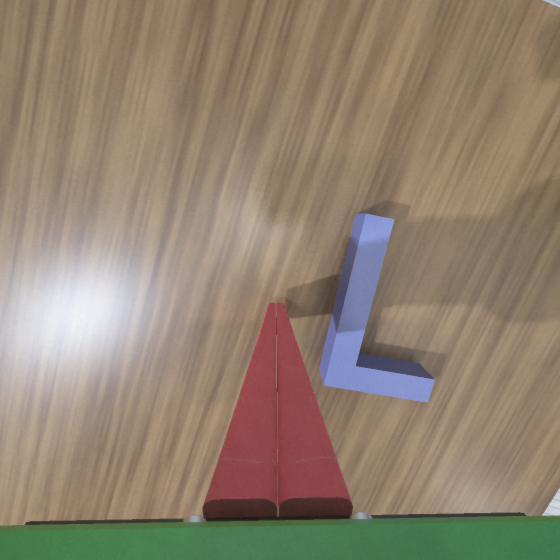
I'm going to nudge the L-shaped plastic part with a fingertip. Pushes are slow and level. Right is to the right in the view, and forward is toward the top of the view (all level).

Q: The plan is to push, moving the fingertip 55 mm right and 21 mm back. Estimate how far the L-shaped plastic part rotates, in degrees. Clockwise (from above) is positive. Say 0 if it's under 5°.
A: -20

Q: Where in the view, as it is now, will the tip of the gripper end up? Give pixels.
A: [369, 349]

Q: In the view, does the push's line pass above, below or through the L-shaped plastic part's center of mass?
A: Below it

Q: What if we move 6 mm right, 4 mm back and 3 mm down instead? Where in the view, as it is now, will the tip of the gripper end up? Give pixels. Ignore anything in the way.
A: [286, 319]

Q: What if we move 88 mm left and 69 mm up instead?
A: [16, 382]
